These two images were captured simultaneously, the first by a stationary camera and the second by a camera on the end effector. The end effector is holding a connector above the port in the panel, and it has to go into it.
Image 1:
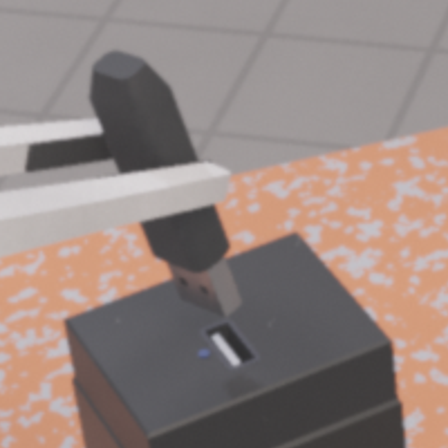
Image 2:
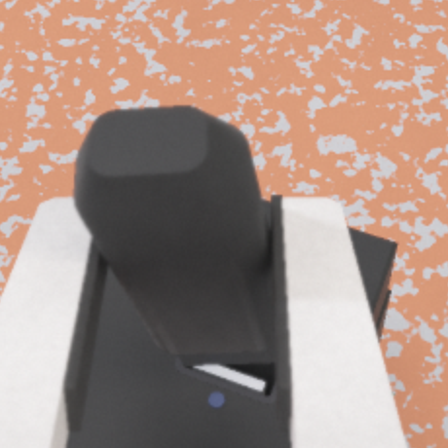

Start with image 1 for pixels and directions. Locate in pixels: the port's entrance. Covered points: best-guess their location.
[229, 344]
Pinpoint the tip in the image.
[211, 301]
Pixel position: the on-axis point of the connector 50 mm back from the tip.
[124, 80]
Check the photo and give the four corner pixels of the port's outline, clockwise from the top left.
[204, 331], [227, 322], [255, 358], [232, 367]
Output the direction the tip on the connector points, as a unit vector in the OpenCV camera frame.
[0.25, 0.75, 0.61]
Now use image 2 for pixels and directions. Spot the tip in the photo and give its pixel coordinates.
[233, 346]
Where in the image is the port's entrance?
[231, 365]
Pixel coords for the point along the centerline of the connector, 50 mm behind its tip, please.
[155, 159]
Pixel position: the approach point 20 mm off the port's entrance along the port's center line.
[230, 293]
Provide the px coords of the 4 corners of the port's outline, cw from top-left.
[194, 334], [282, 365], [269, 397], [180, 365]
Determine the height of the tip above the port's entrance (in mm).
12.2 mm
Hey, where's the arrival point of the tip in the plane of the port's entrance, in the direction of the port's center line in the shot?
[233, 387]
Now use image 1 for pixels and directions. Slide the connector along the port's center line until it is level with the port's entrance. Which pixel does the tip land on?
[219, 354]
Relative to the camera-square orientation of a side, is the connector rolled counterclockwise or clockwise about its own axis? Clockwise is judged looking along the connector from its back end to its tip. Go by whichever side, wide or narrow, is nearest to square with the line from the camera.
Counterclockwise
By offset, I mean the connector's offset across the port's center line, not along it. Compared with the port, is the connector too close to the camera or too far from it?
Too close
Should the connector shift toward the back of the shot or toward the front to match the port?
Toward the back
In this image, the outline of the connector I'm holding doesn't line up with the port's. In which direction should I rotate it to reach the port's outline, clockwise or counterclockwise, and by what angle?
Clockwise, 21°.
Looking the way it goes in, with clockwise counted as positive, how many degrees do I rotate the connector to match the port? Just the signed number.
+21
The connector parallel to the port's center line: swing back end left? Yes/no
No
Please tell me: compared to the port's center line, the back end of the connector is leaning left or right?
Left
